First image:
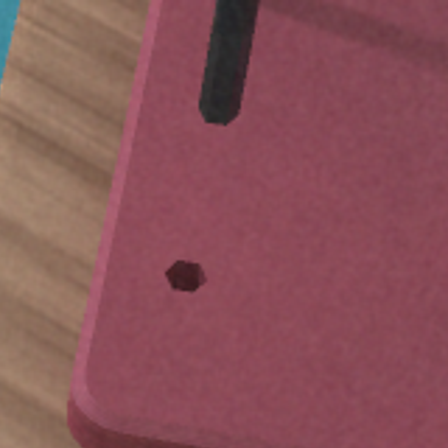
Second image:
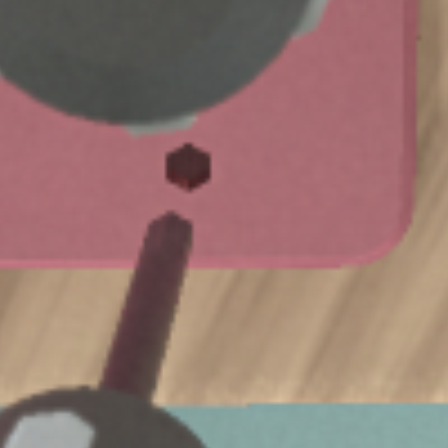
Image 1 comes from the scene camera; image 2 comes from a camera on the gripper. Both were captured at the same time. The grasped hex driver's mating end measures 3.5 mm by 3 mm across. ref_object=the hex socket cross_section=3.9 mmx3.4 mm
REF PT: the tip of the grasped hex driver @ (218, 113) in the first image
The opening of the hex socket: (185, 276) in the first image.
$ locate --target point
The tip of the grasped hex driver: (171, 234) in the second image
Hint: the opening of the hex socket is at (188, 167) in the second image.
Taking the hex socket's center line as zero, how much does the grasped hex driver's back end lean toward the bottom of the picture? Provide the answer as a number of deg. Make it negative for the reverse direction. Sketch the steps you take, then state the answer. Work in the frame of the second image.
Tip at (171, 234)
30 mm back along its center line: (135, 361)
If it were straight, that would be at (160, 357)
The difference has a component of 4.3 px toward the bottom of the picture
At about 15.58 px/mm, that's 4.3 / 15.58 = 0.3 mm
Its back end leans asin(0.3 / 30) = 1° that way, so its tip points toward the top of the picture
Answer: +1
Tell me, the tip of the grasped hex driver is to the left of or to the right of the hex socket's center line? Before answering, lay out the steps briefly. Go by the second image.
Tip at (171, 234), hex socket at (188, 167)
Gap along the axis ≈ 20.3 mm
Pushed straight in, it lands at (176, 166)
Its miss has a component of 11.2 px to the left
Scale that way ≈ 13.12 px/mm
Offset = 11.2 / 13.12 = 0.9 mm
Answer: Left
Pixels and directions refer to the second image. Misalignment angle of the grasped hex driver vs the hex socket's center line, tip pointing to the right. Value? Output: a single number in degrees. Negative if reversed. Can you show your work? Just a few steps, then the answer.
Tip at (171, 234)
30 mm back along its center line: (135, 361)
If it were straight, that would be at (160, 357)
The difference has a component of 25.2 px to the left
At about 16.11 px/mm, that's 25.2 / 16.11 = 1.6 mm
Its back end leans asin(1.6 / 30) = 3° that way, so its tip points to the right
Answer: +3
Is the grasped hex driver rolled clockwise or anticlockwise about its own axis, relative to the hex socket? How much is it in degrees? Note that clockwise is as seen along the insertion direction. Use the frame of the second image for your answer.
0 degrees
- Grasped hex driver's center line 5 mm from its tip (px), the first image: (226, 69)
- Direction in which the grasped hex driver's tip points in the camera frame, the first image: [-0.01, 0.53, 0.85]
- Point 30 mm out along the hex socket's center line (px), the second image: (180, 271)
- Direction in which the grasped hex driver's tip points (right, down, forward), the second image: [0.06, -0.42, 0.90]
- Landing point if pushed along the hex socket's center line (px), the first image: (188, 269)
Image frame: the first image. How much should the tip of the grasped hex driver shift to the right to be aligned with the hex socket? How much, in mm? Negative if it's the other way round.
-0.1
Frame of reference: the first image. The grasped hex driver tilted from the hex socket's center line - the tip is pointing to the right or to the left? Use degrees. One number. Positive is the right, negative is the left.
0
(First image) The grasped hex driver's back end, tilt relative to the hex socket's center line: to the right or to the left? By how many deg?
0 degrees
